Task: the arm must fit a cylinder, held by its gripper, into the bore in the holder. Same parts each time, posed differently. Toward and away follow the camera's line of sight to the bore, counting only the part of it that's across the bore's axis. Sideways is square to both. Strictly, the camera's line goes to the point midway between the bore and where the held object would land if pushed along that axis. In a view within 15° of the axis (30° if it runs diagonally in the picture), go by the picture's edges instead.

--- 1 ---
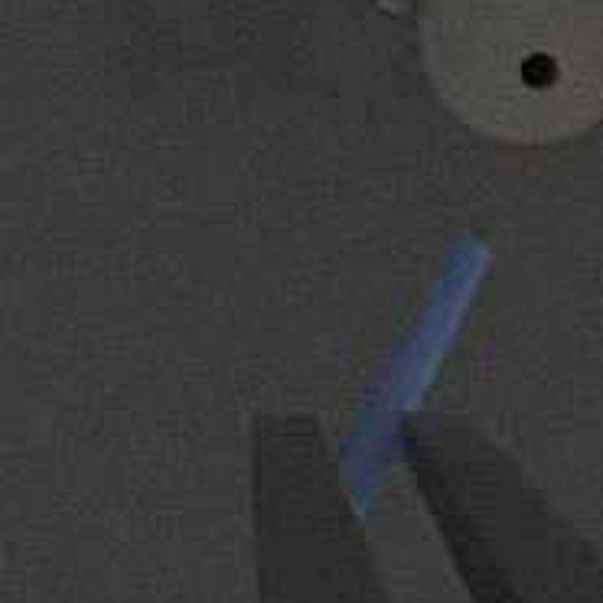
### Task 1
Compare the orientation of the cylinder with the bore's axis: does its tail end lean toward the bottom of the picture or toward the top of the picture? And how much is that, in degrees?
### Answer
9° down
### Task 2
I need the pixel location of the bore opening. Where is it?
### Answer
[539, 71]
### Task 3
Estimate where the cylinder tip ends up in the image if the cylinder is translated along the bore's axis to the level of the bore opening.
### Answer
[458, 229]

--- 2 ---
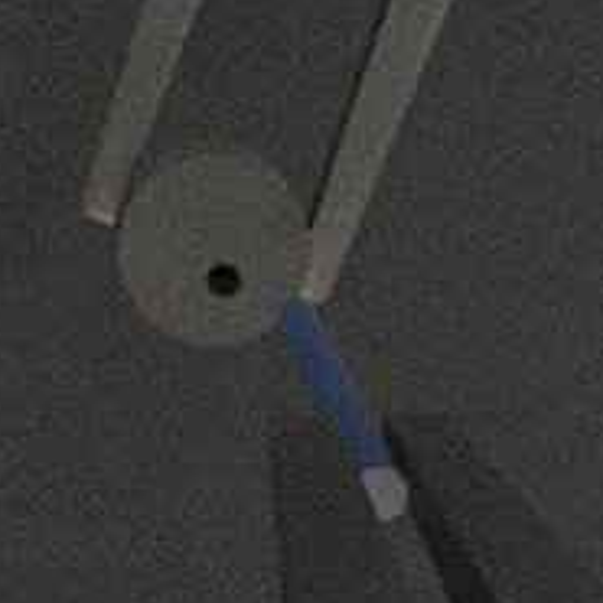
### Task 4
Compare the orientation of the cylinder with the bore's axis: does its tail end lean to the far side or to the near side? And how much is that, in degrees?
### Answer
0°
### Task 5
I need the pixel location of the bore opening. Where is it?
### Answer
[223, 281]
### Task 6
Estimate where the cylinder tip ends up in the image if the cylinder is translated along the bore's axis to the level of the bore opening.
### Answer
[279, 276]

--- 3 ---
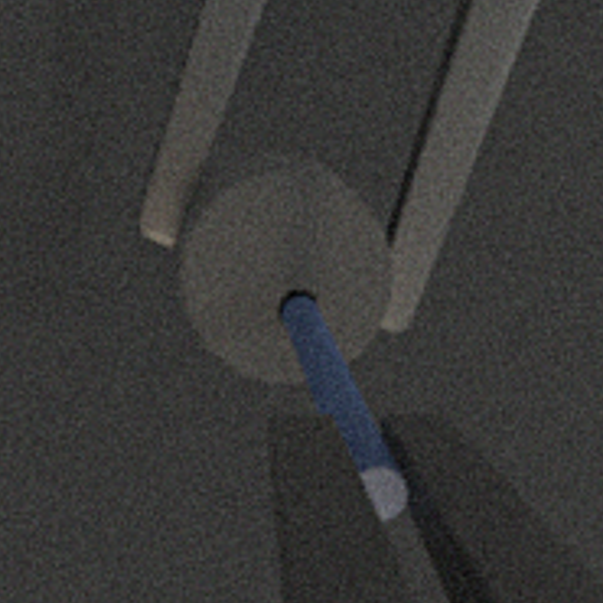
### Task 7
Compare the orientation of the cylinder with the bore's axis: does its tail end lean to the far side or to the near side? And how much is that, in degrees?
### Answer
0°
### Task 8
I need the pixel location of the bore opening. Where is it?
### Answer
[298, 309]
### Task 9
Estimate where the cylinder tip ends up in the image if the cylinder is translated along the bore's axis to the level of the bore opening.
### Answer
[298, 309]

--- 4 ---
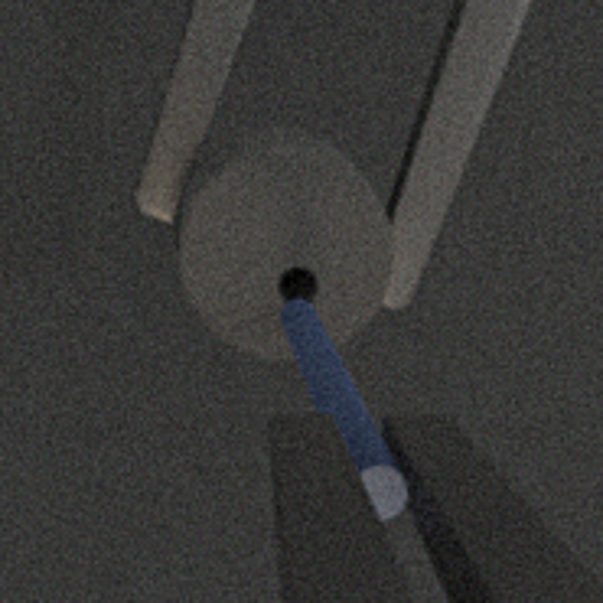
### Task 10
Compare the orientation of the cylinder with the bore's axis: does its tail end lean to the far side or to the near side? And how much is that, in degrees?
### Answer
2° to the near side
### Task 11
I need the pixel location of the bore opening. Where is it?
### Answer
[298, 287]
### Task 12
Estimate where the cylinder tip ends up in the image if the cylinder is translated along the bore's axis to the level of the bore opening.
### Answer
[298, 315]

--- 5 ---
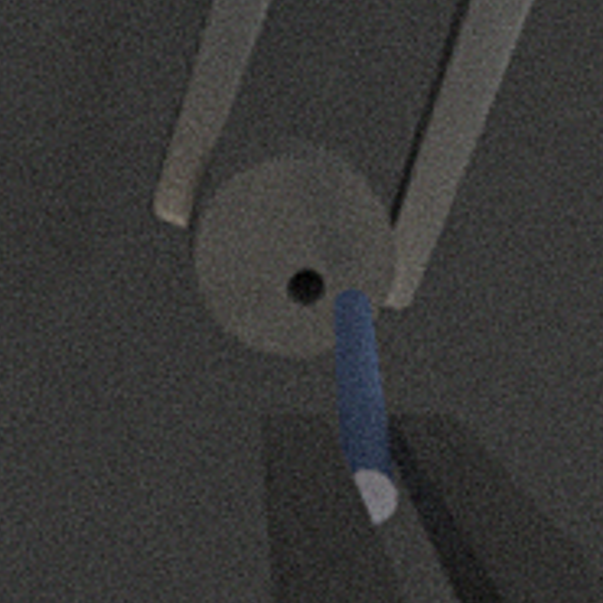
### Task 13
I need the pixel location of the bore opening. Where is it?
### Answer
[306, 287]
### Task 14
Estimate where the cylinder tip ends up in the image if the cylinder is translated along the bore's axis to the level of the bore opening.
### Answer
[339, 284]
